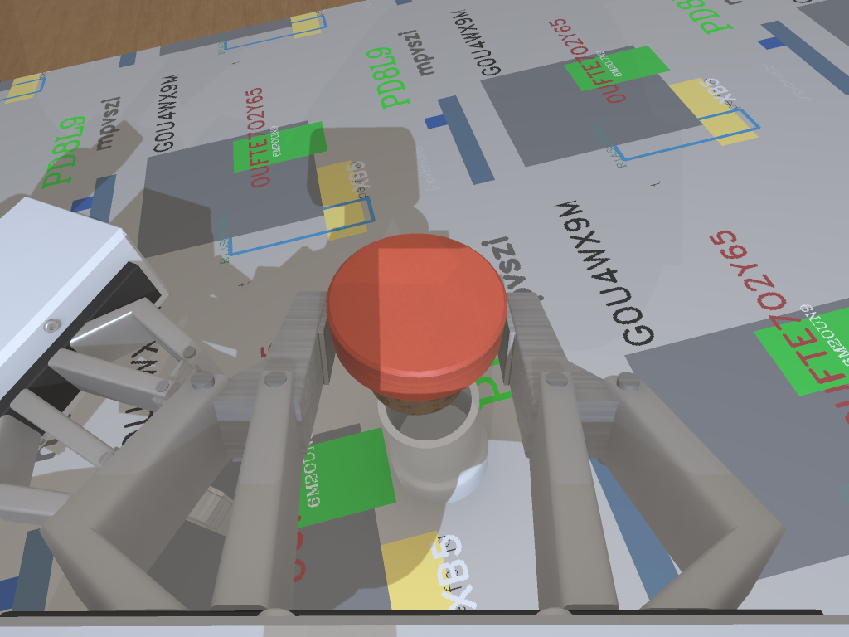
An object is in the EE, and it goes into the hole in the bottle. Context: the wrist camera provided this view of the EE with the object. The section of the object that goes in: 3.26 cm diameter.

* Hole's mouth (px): [428, 399]
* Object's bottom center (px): [416, 370]
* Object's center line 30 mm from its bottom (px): [416, 311]
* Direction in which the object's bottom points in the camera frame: [-0.01, 0.59, 0.81]
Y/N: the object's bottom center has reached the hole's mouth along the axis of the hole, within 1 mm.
No
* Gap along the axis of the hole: 45 mm
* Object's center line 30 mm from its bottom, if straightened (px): [402, 312]
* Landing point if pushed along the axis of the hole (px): [431, 431]
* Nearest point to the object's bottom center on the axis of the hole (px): [413, 334]
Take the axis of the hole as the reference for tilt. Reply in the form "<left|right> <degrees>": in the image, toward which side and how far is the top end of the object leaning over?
right 6.9
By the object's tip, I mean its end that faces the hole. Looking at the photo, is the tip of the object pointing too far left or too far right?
It's pointing too far left.
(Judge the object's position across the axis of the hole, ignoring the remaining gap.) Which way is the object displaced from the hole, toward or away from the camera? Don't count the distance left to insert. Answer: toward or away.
toward
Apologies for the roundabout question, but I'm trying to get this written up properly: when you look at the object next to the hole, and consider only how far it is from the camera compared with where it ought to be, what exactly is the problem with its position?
It's too close to the camera
